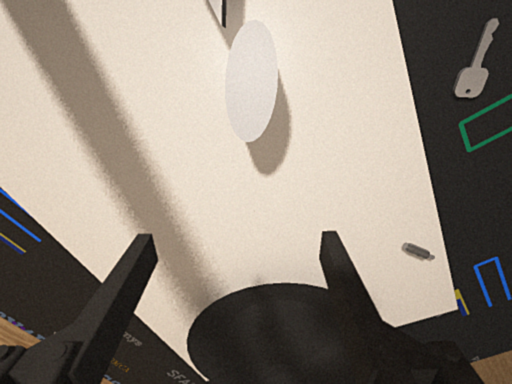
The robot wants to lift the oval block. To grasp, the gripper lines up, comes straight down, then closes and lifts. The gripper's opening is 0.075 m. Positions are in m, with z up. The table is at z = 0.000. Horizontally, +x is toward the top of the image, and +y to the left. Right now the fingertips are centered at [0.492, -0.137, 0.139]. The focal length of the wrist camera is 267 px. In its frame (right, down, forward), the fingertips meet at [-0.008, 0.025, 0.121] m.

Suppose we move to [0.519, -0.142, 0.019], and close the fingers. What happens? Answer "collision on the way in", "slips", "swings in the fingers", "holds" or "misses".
holds
